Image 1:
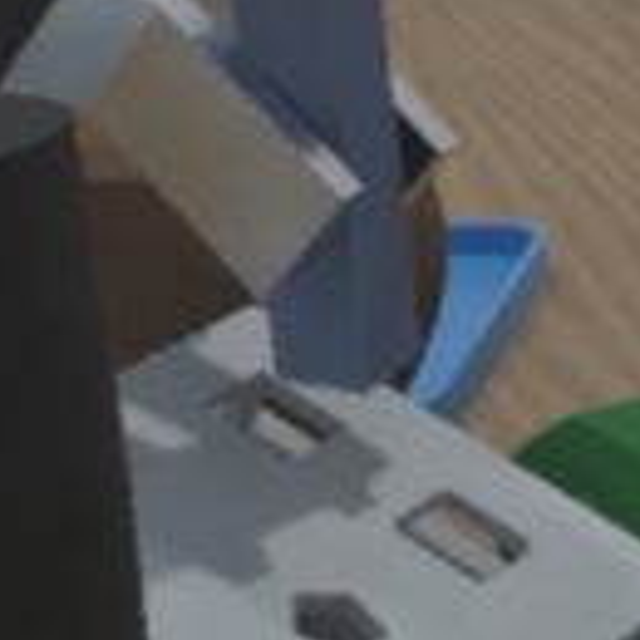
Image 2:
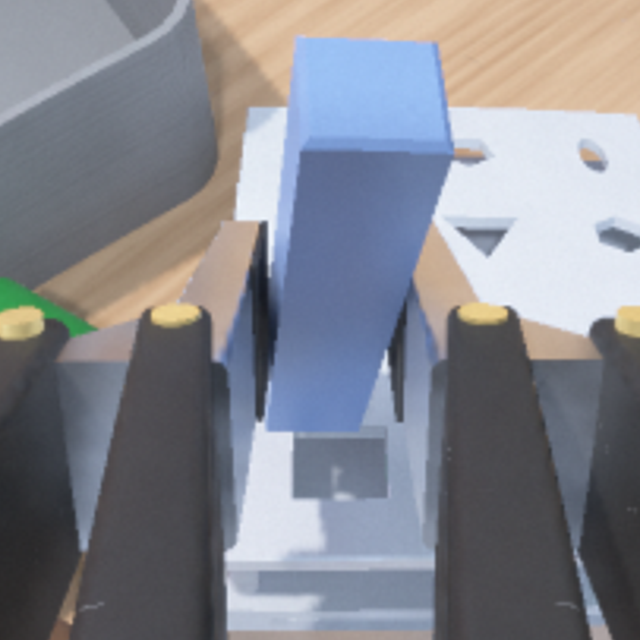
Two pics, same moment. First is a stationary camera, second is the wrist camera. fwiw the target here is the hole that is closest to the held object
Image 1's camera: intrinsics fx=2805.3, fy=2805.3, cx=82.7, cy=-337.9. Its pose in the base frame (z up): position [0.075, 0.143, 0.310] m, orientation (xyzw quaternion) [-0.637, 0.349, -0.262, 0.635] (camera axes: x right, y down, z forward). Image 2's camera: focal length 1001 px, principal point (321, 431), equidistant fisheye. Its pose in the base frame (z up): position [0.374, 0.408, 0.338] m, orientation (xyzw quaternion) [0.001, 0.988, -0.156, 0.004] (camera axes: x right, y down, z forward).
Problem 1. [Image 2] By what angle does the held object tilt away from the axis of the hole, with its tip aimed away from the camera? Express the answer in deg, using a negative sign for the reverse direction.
20
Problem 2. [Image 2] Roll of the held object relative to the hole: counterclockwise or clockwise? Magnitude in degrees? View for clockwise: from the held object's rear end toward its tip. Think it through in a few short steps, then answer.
Across its tip, its midline runs from (269, 391) to (350, 390)
Matched to the hole, that would run from (269, 388) to (350, 393)
So it's rolled about 4° counterclockwise
So: Counterclockwise, 4°
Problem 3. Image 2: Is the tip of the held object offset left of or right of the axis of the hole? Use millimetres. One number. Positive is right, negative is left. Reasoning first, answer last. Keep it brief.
Tip at (310, 390), hole at (339, 461)
Gap along the axis ≈ 9.4 mm
Pushed straight in, it lands at (311, 431)
Its miss has a component of 28.5 px left
Scale that way ≈ 6.25 px/mm
Offset = 28.5 / 6.25 = 4.6 mm
So: -4.6
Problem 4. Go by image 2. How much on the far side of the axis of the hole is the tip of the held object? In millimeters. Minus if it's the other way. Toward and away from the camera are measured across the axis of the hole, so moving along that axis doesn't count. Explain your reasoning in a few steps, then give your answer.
Image 2: tip at (310, 390), hole at (339, 461)
Image 1: tip at (348, 368), hole at (274, 415)
Let g be the gap along the axis, d the offset away from image 2's camera, and s the offset to the right in image 2
s ≈ -4.6 mm
In image 2 it looks 10.9 mm out along the axis: 0.65 g + 0.76 d + 0.02 s = 10.9
In image 1 it looks 8.6 mm out along the axis: 0.85 g - 0.23 d - 0.46 s = 8.6
Solving: g = 9.4 mm, d = 6.4 mm
So: 6.4
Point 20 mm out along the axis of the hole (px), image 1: (310, 287)
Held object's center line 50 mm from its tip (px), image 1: (308, 10)
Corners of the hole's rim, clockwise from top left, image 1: (197, 404), (262, 370), (350, 425), (287, 462)
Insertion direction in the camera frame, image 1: [-0.22, 0.93, 0.30]
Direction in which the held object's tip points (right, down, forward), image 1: [0.12, 0.98, 0.18]
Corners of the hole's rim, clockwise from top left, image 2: (293, 426), (385, 426), (389, 498), (291, 499)
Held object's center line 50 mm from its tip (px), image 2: (348, 208)
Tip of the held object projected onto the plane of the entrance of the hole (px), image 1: (331, 428)
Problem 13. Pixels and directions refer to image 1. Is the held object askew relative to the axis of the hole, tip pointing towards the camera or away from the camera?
Towards
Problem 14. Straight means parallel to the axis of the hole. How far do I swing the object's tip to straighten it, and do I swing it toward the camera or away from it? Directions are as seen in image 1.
4°, away from the camera
